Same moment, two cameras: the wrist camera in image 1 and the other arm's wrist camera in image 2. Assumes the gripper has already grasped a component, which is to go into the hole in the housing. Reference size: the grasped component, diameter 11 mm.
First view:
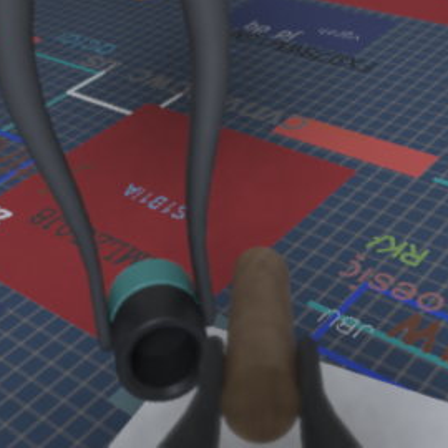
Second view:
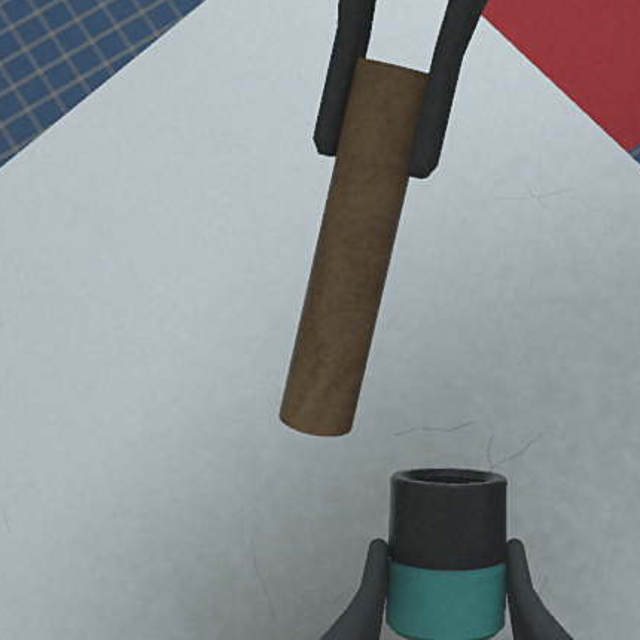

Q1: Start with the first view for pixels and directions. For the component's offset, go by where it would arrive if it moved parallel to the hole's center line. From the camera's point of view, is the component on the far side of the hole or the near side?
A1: The near side

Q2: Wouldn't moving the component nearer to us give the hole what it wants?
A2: No

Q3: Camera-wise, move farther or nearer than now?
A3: Farther

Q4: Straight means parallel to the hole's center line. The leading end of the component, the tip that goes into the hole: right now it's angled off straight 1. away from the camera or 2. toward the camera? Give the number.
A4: 1

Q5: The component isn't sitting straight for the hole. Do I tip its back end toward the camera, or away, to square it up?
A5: Away

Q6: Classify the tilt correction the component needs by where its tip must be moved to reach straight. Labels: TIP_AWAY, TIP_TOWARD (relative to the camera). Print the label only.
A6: TIP_TOWARD

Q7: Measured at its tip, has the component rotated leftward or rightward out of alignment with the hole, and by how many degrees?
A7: Rightward, 9°

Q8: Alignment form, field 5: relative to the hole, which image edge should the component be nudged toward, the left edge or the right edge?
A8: Left edge

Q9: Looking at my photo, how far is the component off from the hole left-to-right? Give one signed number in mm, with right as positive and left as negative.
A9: +23 mm

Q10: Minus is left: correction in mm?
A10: -23 mm
